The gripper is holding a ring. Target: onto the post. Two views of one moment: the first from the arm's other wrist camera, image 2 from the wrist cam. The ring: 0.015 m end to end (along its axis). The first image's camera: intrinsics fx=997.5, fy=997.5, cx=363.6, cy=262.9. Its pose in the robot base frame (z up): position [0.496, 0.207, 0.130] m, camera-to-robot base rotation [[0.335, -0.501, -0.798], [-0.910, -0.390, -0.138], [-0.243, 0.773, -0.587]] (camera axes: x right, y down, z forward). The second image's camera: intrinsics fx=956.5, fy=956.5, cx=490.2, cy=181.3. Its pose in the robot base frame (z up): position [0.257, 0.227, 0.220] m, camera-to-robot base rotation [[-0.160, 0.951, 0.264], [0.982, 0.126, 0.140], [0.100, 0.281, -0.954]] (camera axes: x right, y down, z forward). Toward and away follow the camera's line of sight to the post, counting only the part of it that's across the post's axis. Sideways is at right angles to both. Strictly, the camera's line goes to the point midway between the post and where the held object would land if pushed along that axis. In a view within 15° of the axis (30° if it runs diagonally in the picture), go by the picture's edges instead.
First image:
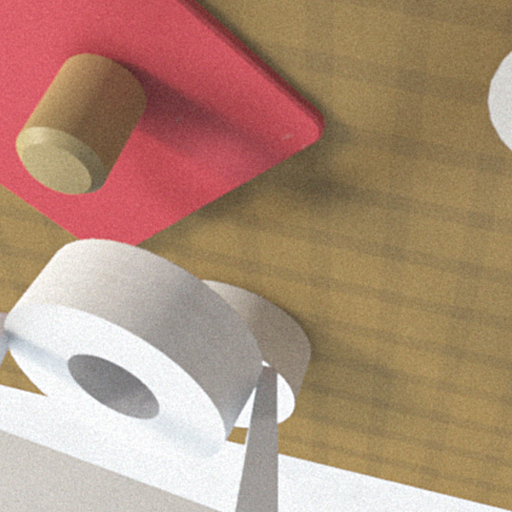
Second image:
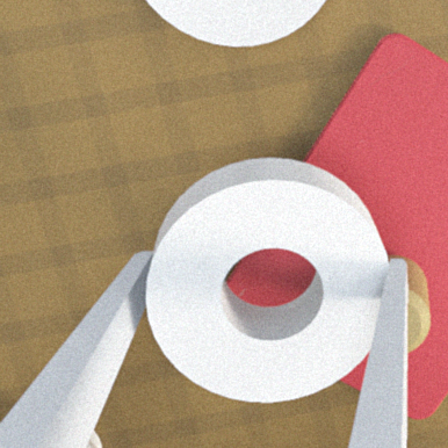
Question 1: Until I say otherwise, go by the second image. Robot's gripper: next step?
Swing the ring's back end 8.3° to the left, pivoting on its leading end. Shift the ring 26.7 mm to the right and 15.6 mm away from the viewer. Then slide it straight on.
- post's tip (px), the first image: [56, 169]
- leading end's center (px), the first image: [156, 322]
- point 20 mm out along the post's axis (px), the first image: [5, 256]
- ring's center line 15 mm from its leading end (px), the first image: [114, 385]
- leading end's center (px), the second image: [270, 264]
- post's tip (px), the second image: [392, 325]
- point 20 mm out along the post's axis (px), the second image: [392, 368]
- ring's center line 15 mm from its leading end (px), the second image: [272, 294]
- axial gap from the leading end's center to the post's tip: 12.1 mm
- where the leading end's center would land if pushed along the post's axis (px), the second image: [277, 243]
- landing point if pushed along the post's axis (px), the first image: [179, 272]
